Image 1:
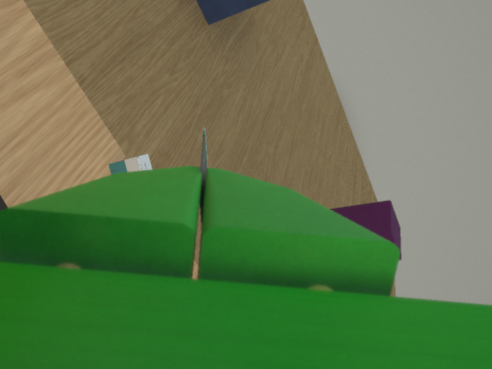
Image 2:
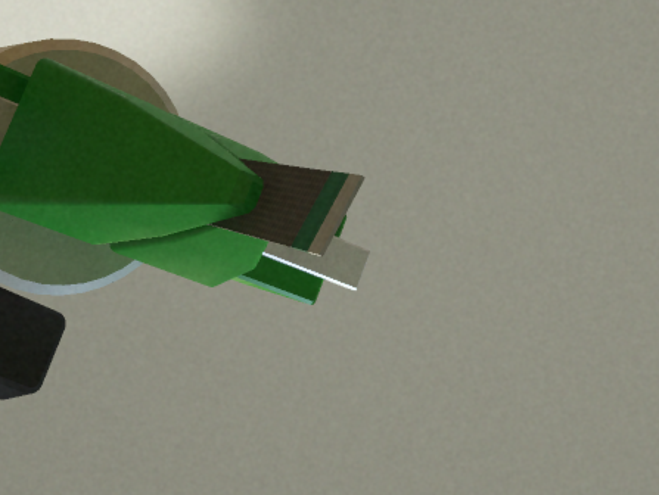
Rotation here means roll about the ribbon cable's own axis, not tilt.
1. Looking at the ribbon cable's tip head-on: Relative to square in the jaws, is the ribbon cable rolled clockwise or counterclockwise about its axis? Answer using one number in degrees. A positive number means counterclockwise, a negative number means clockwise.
-8
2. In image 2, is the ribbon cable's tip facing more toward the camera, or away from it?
Toward
